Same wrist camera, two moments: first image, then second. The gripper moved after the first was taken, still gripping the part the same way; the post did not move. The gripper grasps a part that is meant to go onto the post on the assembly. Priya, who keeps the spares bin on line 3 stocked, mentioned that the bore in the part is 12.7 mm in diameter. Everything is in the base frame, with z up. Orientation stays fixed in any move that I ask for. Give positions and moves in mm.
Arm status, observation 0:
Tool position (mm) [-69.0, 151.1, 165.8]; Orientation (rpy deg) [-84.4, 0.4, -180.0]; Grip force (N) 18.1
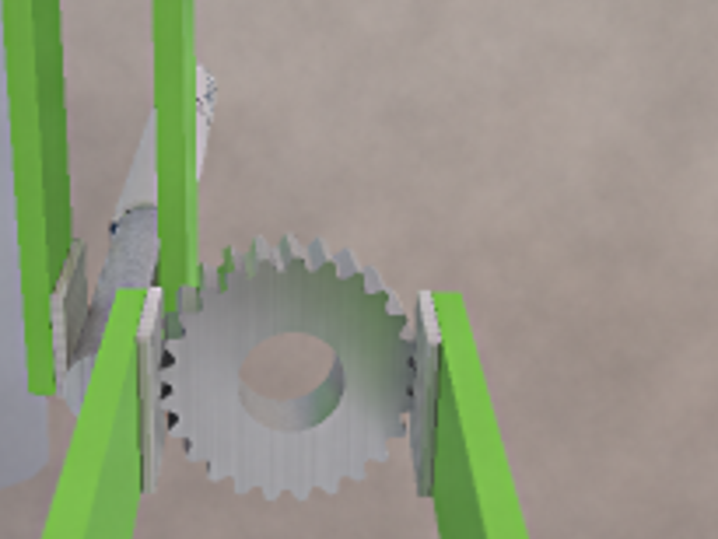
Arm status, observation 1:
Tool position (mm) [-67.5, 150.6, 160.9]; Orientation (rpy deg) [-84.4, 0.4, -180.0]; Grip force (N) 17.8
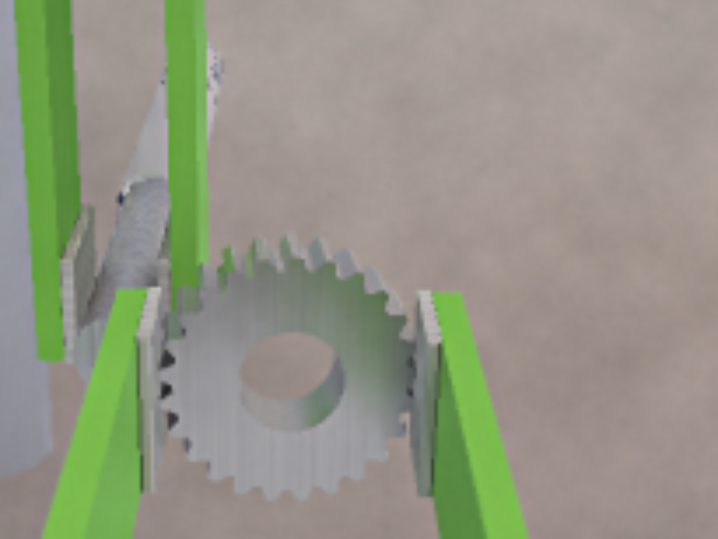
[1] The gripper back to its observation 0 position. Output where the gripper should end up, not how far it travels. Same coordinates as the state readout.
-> [-69.0, 151.1, 165.8]
